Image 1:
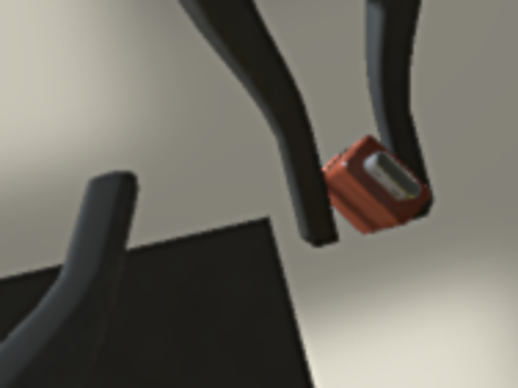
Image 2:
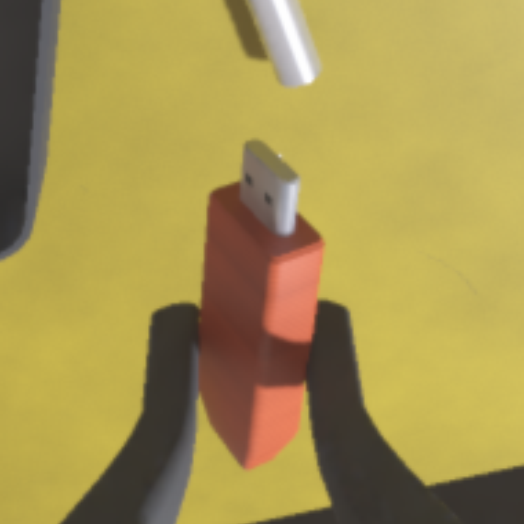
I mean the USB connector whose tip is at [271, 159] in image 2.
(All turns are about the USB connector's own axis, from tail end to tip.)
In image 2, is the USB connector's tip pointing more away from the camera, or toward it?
Toward

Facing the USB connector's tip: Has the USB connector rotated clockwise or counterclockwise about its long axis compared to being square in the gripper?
Counterclockwise

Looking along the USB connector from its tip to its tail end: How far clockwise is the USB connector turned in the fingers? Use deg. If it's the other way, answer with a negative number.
-31

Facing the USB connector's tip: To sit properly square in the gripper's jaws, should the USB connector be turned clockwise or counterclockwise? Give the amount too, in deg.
31° clockwise
